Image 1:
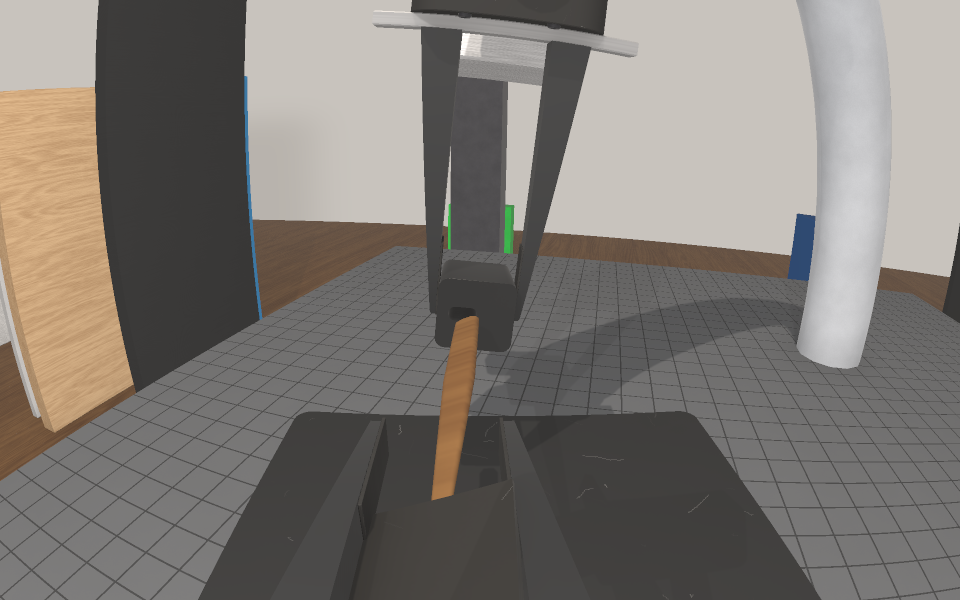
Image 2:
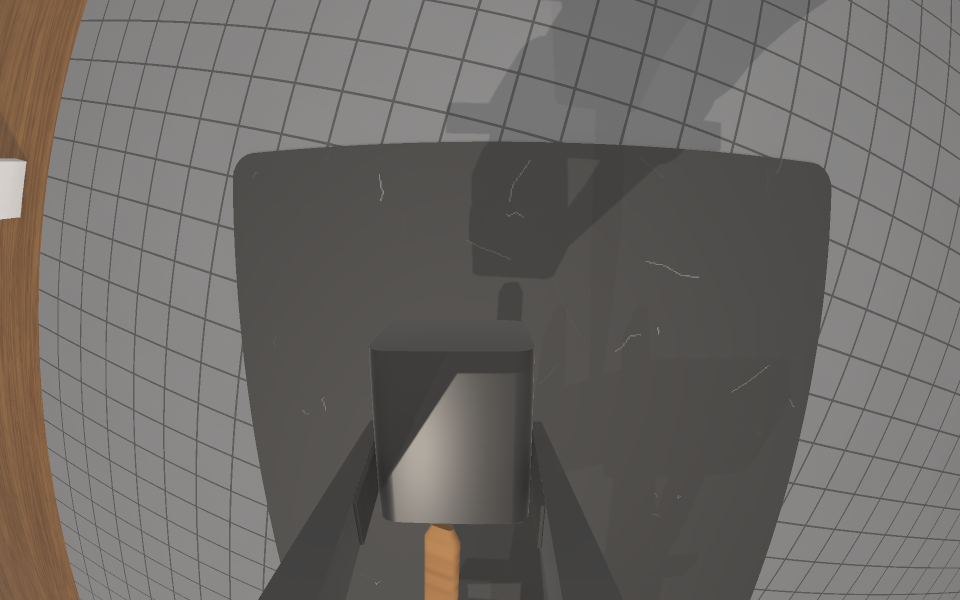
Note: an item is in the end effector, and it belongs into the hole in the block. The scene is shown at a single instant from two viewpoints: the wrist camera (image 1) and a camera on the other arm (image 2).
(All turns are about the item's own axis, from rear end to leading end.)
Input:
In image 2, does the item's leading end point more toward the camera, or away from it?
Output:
Toward
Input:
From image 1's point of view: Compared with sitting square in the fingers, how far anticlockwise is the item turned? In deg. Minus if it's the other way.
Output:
20
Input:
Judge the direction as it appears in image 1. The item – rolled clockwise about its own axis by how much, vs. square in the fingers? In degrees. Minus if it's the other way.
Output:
-20
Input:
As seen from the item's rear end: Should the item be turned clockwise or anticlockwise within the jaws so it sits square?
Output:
Clockwise
